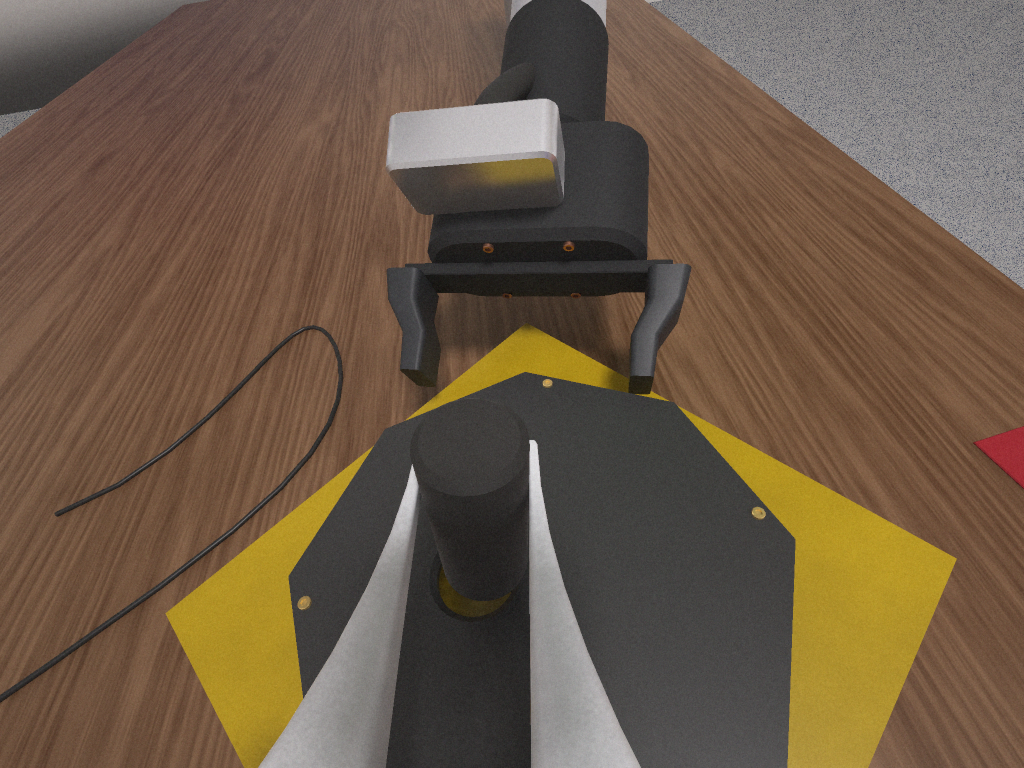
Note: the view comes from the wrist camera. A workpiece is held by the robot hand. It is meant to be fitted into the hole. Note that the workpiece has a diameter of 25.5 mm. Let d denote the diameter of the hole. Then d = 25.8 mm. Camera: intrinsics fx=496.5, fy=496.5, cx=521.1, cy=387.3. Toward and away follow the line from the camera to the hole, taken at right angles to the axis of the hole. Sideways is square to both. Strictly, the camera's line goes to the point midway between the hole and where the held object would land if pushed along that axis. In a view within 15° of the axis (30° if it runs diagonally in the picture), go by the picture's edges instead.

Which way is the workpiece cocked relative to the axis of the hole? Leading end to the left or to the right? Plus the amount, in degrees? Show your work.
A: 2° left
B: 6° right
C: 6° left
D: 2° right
Leading end at [485, 560]
50 mm back along its center line: [474, 472]
If it were straight, that would be at [449, 476]
The difference has a component of 23.7 px to the right
At about 4.4 px/mm, that's 23.7 / 4.4 = 5.4 mm
Its back end leans asin(5.4 / 50) = 6° that way, so its leading end points to the left
Final answer: C
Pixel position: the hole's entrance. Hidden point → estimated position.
[475, 572]
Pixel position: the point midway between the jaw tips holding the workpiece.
[477, 444]
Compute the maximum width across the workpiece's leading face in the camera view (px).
71
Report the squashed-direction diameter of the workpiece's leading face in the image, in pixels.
67
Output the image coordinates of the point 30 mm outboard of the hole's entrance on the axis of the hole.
[455, 531]
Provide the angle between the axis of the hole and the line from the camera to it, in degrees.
23
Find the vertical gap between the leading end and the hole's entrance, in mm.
7.6
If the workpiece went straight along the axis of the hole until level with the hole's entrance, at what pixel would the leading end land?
[489, 569]
